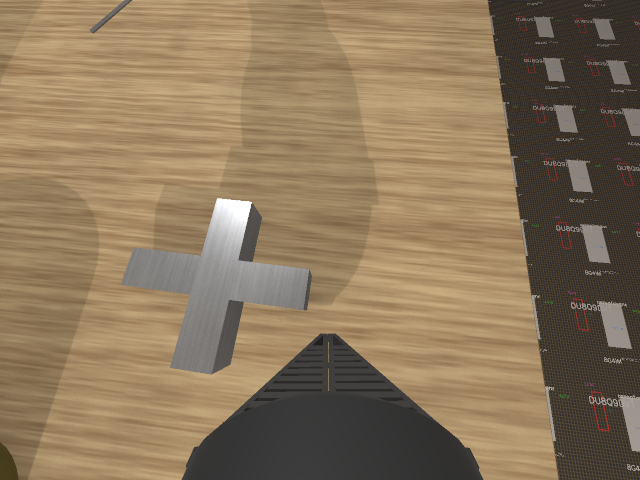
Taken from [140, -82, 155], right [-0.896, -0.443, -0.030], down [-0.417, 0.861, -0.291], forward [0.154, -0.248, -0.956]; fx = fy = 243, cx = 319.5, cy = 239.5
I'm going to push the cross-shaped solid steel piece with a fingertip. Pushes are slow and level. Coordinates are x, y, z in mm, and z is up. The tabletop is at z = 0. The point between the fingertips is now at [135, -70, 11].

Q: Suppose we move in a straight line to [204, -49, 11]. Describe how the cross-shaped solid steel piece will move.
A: It slides, and turns clockwise by about 30° (seen from above).

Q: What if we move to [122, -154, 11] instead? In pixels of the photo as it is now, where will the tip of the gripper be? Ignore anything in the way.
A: [404, 220]

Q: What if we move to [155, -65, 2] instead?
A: [293, 327]
